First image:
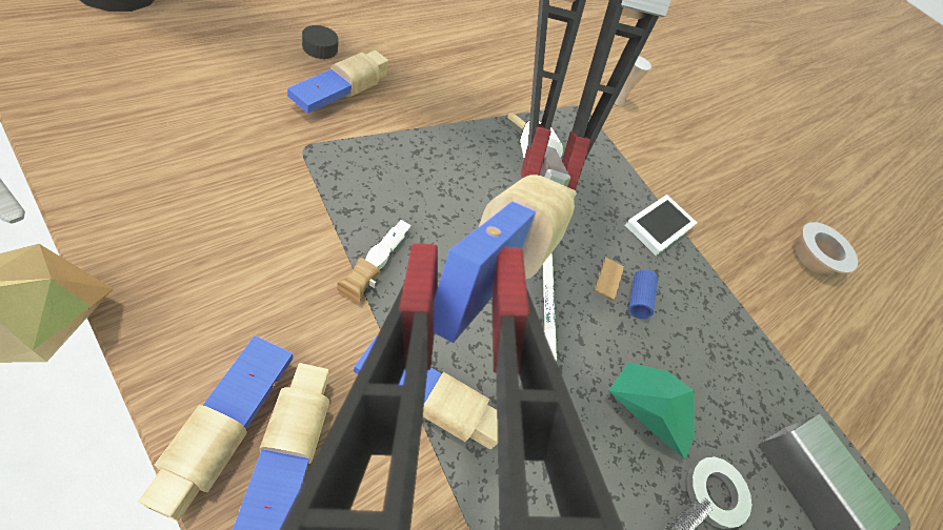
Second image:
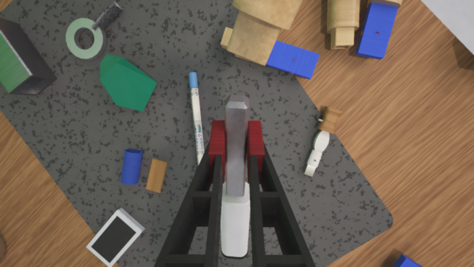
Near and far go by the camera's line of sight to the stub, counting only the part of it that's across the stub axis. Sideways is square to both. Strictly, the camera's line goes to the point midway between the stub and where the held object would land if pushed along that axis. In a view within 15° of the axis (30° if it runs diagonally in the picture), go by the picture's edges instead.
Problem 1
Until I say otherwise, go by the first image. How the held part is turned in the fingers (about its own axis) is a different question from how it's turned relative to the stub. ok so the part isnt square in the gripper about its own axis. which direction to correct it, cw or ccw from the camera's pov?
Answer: ccw
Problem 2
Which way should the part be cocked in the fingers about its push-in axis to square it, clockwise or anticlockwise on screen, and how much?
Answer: anticlockwise, 15°
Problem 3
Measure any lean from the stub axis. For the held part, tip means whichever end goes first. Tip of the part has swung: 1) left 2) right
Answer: 2
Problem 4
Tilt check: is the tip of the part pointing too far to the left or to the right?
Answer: right
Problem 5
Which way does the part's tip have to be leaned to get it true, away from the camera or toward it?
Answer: Toward
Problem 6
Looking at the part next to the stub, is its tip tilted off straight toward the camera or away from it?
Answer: Its tip is tilted off away from the camera.
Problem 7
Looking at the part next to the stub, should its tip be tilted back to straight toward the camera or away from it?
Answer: Its tip should be tilted back toward the camera.
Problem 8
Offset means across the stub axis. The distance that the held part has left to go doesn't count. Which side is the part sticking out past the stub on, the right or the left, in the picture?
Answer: left
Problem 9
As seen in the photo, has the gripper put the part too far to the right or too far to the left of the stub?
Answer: It has put it too far to the left.
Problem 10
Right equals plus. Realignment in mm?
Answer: 4.1 mm
